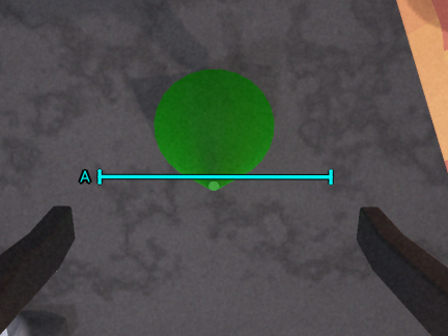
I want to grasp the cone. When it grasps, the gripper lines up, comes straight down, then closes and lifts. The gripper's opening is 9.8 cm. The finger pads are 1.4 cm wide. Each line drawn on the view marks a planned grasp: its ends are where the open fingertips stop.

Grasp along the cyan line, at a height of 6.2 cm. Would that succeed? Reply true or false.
true
